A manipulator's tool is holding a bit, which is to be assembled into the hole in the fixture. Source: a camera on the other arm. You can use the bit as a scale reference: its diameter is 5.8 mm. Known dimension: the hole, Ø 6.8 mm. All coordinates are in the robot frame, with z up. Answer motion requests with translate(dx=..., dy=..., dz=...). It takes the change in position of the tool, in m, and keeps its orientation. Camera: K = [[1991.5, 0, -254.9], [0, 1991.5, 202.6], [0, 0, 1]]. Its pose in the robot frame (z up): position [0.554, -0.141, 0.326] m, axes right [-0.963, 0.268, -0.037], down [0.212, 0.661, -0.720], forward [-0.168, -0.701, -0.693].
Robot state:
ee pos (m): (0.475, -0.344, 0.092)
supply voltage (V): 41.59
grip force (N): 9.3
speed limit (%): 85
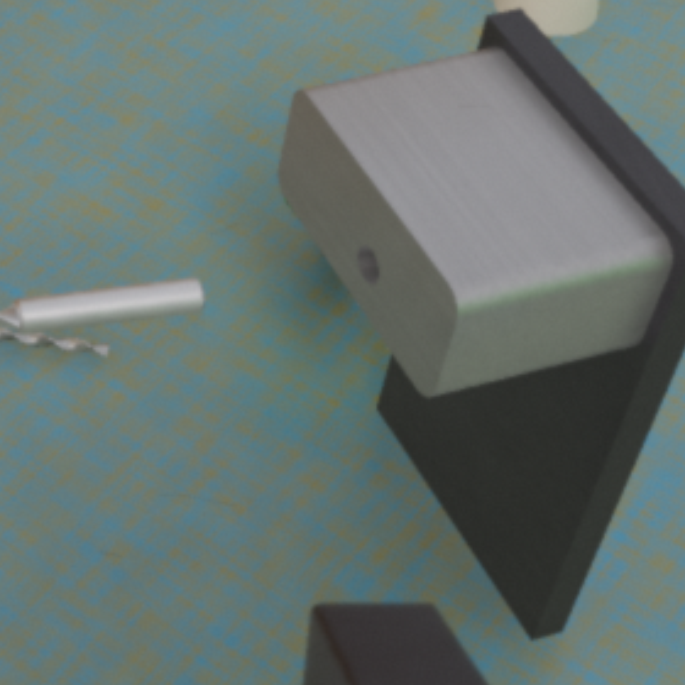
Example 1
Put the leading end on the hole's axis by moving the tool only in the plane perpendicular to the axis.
translate(dx=0.000, dy=0.000, dz=-0.003)
